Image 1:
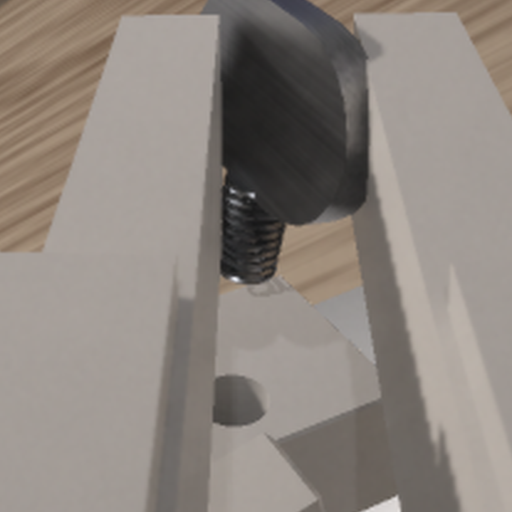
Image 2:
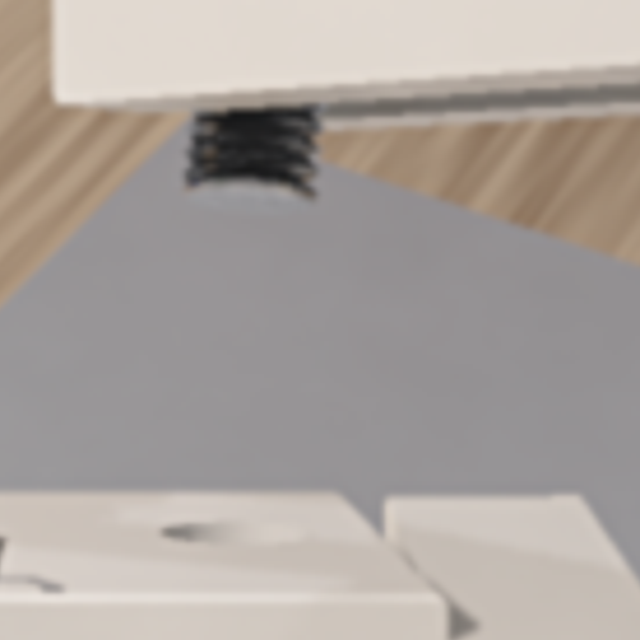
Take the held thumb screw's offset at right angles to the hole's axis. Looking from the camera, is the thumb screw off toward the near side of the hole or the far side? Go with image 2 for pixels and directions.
Far side
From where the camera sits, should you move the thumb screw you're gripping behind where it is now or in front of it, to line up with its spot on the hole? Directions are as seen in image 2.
In front
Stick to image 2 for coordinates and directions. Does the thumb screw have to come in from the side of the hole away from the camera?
Yes
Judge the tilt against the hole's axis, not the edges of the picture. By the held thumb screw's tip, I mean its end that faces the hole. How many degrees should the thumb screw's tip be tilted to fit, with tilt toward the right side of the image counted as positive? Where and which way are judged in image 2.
5°
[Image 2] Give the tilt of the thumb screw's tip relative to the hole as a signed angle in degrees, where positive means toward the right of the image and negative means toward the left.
-5°
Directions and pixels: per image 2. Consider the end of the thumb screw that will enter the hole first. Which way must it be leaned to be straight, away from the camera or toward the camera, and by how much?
Away from the camera, 10°
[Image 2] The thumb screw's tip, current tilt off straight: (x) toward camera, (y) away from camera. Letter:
x
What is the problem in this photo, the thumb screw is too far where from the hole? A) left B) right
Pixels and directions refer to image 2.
B
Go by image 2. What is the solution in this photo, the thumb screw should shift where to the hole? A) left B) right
A
